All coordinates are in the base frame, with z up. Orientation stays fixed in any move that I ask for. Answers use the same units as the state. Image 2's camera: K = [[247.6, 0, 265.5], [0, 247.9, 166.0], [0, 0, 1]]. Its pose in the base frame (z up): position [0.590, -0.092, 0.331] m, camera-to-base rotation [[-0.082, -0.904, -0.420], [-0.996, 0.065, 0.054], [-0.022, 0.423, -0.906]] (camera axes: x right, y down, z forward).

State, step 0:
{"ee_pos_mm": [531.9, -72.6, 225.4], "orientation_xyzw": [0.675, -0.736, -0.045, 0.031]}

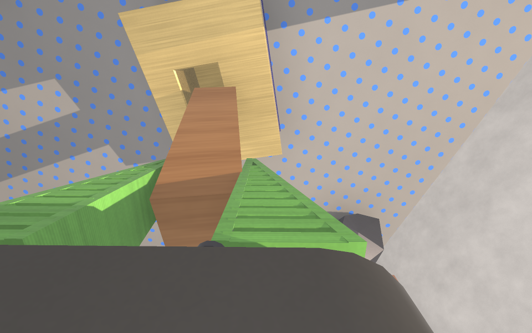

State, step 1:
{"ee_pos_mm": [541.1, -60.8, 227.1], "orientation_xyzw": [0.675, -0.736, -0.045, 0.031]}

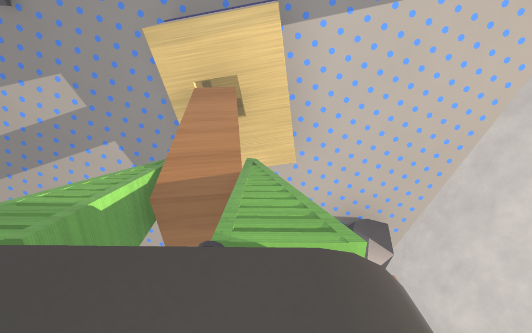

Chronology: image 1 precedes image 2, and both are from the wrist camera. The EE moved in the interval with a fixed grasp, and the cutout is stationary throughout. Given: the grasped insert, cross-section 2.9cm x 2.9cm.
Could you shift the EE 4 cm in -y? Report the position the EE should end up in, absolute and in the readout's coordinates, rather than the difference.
[541.1, -100.8, 227.1]
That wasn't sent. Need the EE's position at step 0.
[531.9, -72.6, 225.4]
